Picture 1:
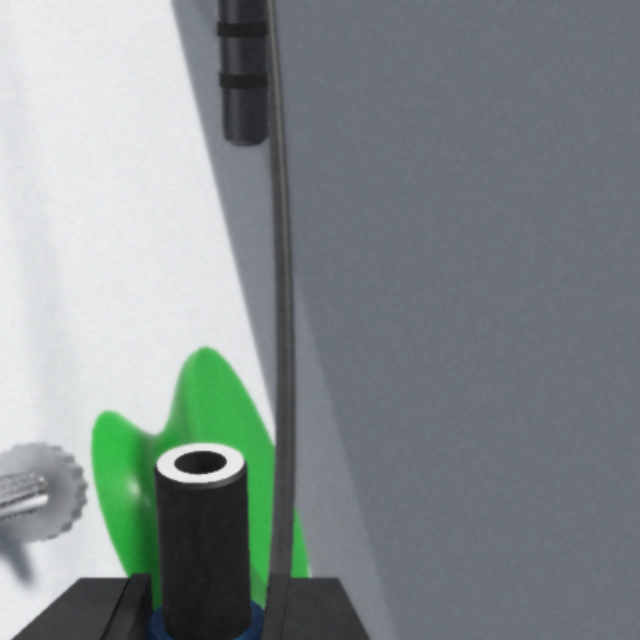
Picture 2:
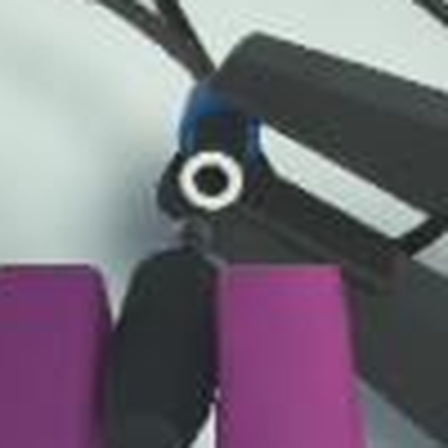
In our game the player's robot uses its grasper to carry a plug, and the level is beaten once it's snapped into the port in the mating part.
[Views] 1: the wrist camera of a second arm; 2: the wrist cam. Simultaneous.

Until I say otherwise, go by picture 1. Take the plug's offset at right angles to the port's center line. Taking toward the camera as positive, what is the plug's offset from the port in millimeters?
-1.8 mm

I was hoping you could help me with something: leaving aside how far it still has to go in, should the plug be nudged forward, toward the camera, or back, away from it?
forward

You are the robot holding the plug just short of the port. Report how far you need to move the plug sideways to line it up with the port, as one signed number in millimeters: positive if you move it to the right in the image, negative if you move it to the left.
-4.2 mm

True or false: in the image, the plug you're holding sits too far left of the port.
False

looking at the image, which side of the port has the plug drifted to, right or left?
right
